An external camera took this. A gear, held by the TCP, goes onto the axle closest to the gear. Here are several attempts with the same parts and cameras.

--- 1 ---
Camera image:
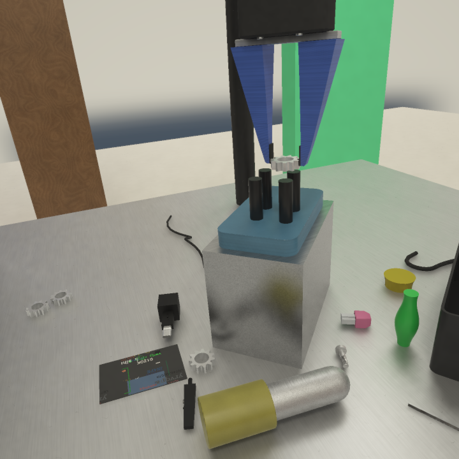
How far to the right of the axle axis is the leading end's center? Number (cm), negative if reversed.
+0.01
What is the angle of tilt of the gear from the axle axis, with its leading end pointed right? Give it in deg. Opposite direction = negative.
+1
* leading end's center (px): (285, 167)
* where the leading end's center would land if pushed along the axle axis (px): (285, 179)

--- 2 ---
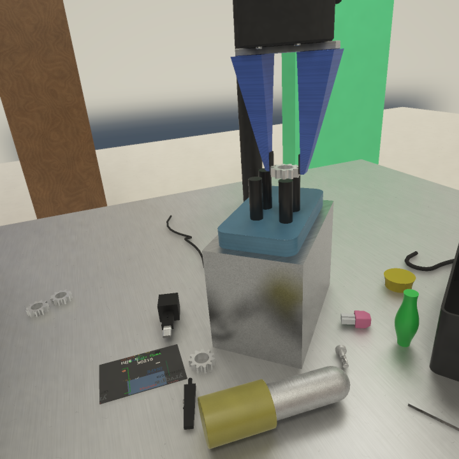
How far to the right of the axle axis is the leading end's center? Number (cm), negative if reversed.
-0.03
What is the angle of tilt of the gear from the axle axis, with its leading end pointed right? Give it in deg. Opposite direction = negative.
-1
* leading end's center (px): (285, 175)
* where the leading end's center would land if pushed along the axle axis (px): (285, 180)

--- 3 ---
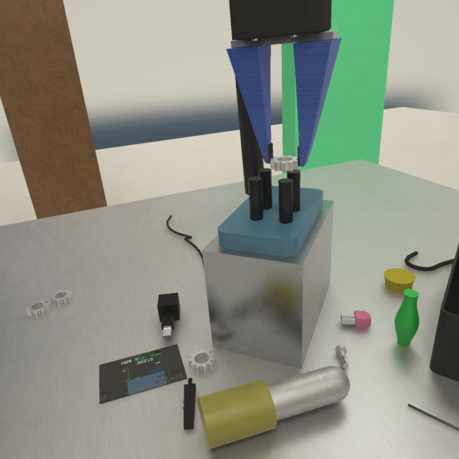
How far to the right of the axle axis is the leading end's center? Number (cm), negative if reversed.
-0.05
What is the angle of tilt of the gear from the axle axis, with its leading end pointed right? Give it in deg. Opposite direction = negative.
0
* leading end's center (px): (284, 167)
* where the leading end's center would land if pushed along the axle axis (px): (285, 179)

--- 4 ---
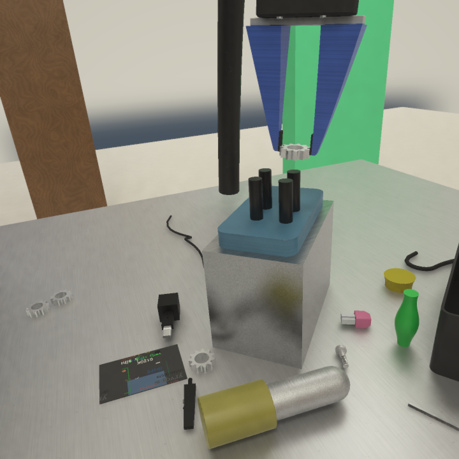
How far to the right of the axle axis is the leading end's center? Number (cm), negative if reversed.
+0.84
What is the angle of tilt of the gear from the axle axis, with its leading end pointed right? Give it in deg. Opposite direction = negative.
-4
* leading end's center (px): (294, 156)
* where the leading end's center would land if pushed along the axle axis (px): (294, 181)

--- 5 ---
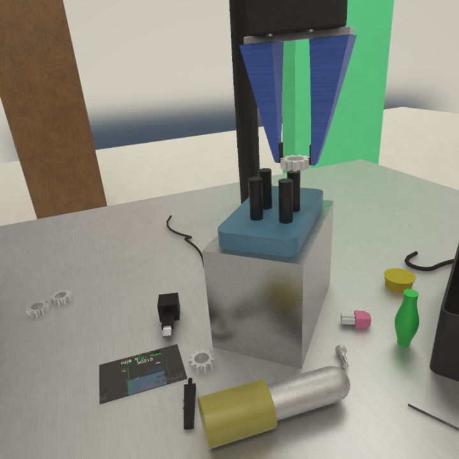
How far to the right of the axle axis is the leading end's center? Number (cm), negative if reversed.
+0.93
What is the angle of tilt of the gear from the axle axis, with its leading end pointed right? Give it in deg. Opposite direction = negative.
0
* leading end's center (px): (295, 167)
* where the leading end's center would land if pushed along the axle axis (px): (295, 181)

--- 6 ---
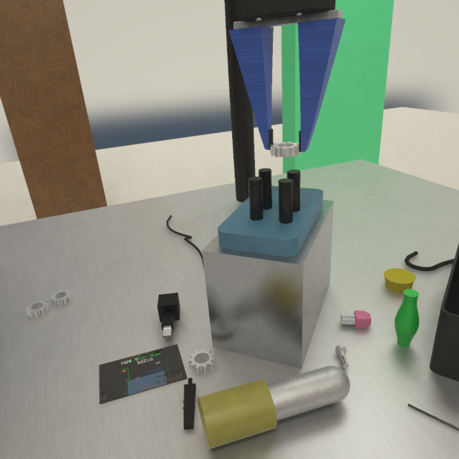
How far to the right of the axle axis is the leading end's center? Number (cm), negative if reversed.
0.00
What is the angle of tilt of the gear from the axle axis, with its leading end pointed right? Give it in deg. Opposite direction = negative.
0
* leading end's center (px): (285, 153)
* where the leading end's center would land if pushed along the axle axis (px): (285, 180)

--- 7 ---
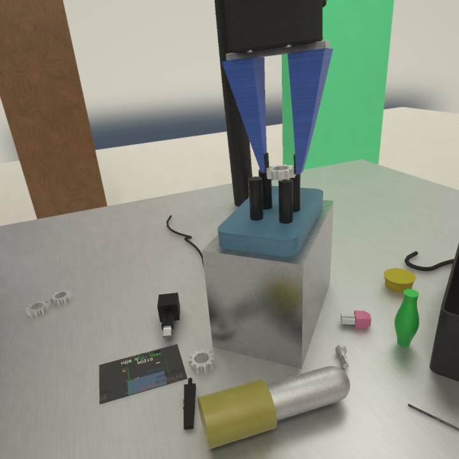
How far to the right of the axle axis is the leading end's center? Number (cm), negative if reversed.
-0.40
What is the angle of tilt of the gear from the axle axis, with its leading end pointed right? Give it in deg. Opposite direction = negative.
+2
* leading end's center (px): (281, 176)
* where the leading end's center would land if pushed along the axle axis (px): (281, 180)
